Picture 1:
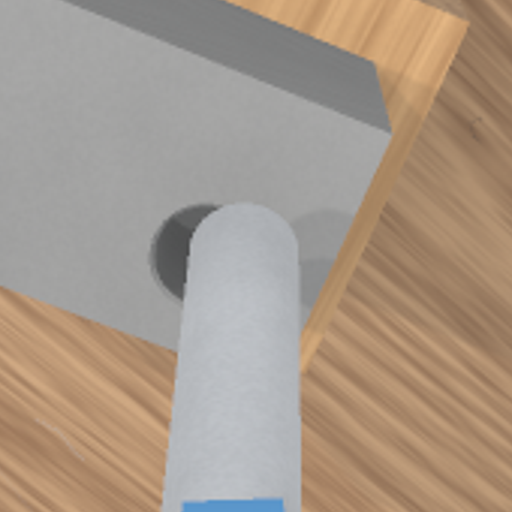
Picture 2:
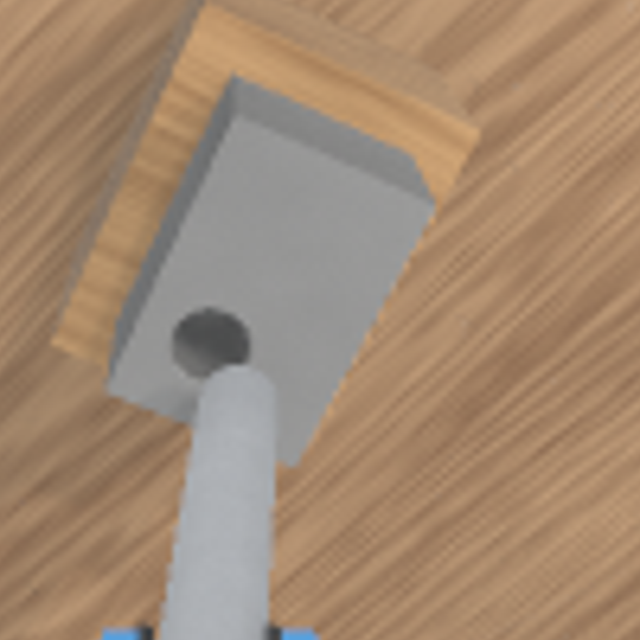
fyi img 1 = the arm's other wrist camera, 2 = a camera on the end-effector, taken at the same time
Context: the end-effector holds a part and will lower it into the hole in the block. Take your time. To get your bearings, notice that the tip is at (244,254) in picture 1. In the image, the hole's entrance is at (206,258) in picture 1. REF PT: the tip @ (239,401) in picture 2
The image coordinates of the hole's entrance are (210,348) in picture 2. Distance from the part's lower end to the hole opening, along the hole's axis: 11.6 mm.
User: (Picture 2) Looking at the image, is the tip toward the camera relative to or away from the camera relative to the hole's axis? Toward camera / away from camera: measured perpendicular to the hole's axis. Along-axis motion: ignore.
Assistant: away
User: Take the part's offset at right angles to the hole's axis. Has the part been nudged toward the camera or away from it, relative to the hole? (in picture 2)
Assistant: Away from it
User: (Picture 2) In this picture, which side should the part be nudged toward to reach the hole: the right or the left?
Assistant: It should be nudged toward the left.
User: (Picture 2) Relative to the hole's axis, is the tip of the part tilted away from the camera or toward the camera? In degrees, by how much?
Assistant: away, 2 degrees
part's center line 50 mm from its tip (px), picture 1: (233,468)
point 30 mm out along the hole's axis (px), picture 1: (204,354)
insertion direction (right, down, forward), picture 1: [0.00, -0.49, 0.87]
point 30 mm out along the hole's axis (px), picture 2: (210,423)
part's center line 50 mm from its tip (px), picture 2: (223,547)
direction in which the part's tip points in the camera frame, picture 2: [0.06, -0.51, 0.86]
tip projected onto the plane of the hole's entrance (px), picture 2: (237,373)
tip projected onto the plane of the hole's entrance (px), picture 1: (243,221)
